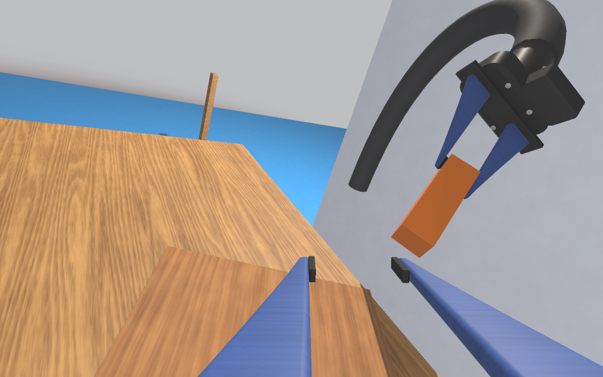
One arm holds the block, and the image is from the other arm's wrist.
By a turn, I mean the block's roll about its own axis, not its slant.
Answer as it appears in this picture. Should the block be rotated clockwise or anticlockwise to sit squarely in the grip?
Clockwise
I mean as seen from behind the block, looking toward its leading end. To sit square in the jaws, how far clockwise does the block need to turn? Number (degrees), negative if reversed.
-23.0
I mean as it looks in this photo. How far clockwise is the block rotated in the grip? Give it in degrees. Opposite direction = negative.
-23.0
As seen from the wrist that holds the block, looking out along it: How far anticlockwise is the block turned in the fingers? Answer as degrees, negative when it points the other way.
-23.0
